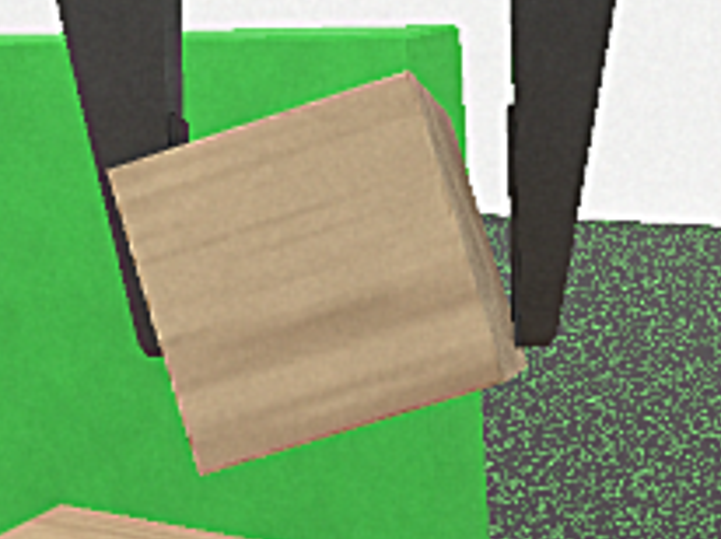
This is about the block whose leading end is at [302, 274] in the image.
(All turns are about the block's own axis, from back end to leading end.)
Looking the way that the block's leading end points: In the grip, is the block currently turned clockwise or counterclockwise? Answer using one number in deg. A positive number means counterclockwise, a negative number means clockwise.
-16

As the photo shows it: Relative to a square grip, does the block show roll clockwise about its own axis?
No

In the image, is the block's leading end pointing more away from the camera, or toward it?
Toward

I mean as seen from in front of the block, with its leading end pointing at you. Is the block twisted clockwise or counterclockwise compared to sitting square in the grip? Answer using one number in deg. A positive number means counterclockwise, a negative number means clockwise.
+16

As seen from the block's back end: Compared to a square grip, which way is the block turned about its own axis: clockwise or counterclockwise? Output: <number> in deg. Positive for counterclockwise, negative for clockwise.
-16
